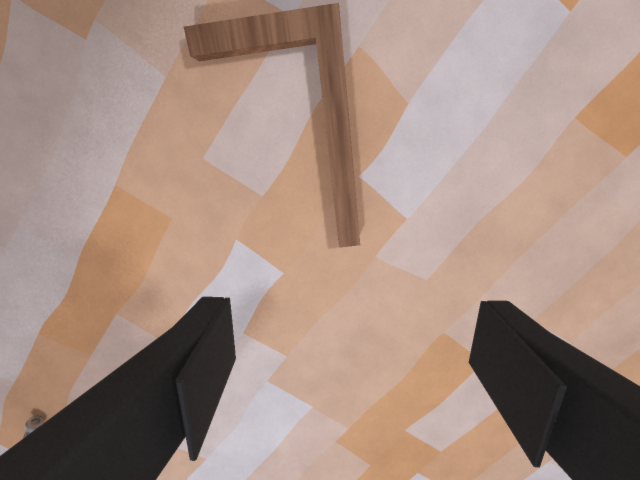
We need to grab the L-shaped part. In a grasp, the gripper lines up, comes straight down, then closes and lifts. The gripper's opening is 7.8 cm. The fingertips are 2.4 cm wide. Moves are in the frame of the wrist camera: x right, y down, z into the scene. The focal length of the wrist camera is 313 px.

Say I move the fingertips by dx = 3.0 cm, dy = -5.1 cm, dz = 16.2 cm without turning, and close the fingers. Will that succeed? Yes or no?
Yes

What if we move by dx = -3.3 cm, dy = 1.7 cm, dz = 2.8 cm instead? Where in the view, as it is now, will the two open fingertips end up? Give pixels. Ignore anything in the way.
(173, 351) and (360, 354)

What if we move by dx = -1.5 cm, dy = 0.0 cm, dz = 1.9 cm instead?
(209, 314) and (411, 317)

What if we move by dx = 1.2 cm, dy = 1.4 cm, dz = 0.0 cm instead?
(268, 371) and (509, 374)

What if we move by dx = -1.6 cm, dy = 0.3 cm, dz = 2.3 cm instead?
(208, 320) and (405, 323)

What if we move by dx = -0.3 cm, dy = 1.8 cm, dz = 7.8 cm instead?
(264, 321) and (400, 323)

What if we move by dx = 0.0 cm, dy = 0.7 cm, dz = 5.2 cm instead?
(262, 313) and (421, 315)

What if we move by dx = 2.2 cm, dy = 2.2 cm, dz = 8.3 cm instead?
(308, 326) and (441, 328)
